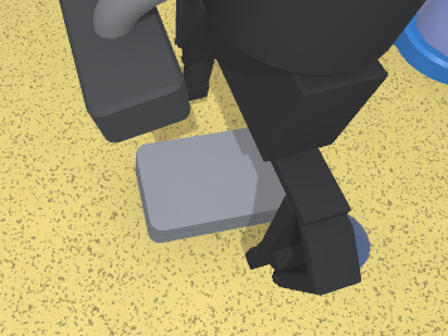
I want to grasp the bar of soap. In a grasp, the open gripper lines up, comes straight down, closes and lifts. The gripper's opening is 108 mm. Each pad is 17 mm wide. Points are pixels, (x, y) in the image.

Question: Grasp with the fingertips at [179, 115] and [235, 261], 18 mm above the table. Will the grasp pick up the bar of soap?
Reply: Yes
